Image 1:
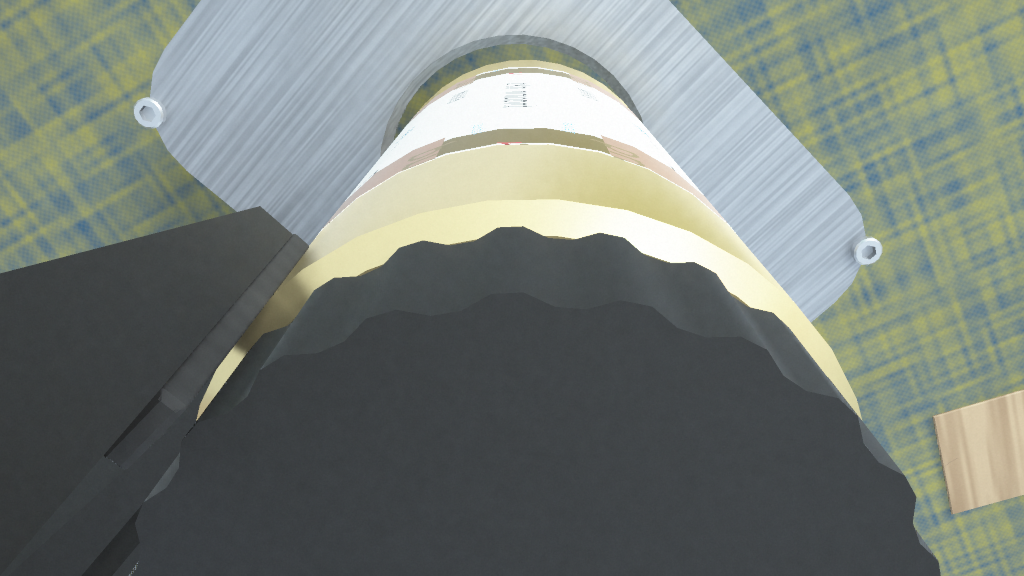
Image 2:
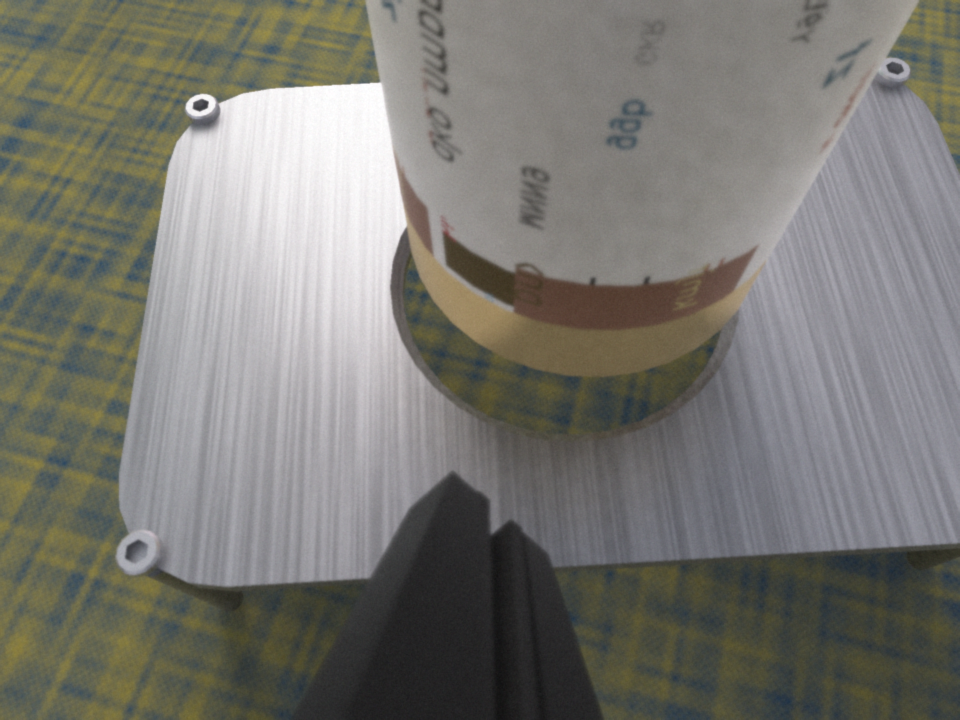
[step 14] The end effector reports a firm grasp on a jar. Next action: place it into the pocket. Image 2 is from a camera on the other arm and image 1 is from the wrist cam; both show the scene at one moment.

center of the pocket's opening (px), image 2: (563, 277)
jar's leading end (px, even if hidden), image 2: (581, 225)
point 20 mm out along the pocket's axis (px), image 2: (574, 207)
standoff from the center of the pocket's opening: 14.2 mm
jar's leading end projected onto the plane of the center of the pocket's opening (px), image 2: (573, 273)
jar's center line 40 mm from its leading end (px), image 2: (617, 16)
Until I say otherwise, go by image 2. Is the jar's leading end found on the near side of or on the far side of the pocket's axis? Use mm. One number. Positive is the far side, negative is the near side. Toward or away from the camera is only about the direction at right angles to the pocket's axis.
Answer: 1.3
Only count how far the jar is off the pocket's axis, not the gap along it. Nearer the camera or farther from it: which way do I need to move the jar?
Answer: Nearer the camera.
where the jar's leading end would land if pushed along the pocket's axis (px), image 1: (523, 180)
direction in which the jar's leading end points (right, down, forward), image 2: [0.02, 0.43, 0.90]
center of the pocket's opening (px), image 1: (515, 177)
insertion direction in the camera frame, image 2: [0.02, 0.44, 0.90]
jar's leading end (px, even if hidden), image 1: (524, 195)
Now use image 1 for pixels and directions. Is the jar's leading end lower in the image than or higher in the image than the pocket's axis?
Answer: lower
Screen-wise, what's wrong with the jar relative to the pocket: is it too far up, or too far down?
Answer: It's too far down on the screen.
